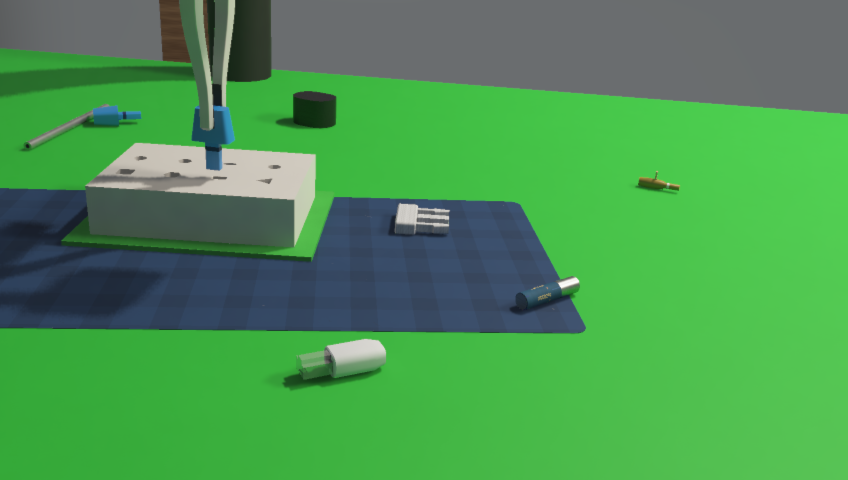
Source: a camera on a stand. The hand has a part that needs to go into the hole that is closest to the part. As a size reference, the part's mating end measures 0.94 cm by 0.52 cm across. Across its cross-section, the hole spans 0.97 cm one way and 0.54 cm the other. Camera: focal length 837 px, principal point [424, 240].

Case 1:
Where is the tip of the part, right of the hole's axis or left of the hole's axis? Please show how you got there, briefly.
Tip at [214, 168], hole at [219, 177]
Gap along the axis ≈ 6.0 mm
Pushed straight in, it lands at [214, 177]
Its miss has a component of 4.6 px left
Scale that way ≈ 1.56 px/mm
Offset = 4.6 / 1.56 = 2.9 mm
So: left
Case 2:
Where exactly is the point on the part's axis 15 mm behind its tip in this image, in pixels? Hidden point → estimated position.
[213, 147]
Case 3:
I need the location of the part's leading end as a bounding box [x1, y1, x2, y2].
[206, 167, 222, 170]
